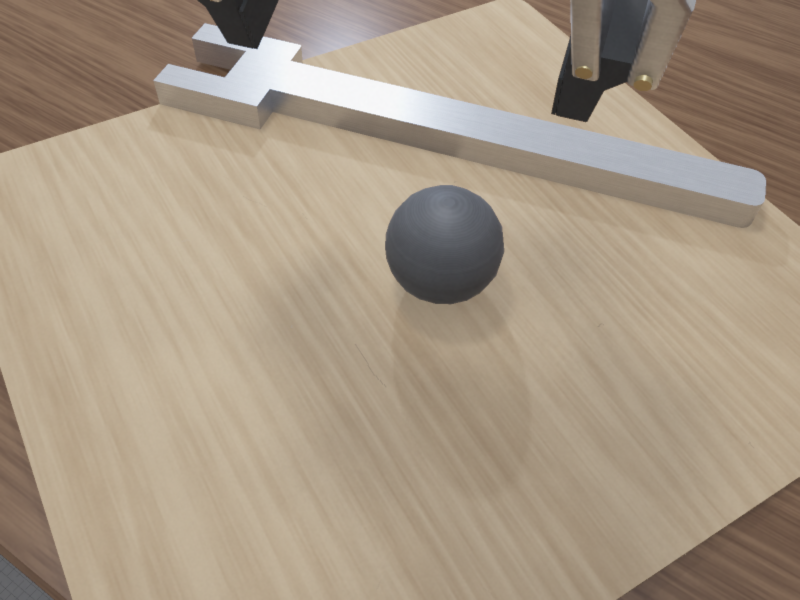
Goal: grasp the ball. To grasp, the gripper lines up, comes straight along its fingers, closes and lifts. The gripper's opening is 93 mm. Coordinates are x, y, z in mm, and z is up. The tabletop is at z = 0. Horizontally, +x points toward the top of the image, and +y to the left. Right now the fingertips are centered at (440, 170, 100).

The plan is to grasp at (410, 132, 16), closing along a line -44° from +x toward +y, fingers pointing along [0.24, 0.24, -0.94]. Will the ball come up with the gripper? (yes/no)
no
